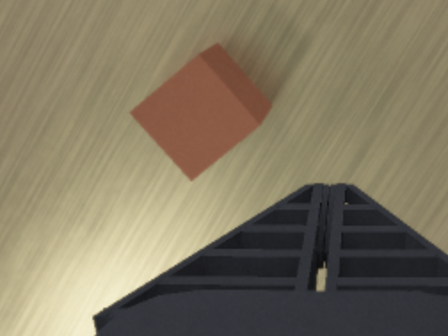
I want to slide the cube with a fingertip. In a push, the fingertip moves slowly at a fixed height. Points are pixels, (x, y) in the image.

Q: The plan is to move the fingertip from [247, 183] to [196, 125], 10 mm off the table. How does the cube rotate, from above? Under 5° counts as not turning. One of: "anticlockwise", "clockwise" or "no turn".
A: clockwise
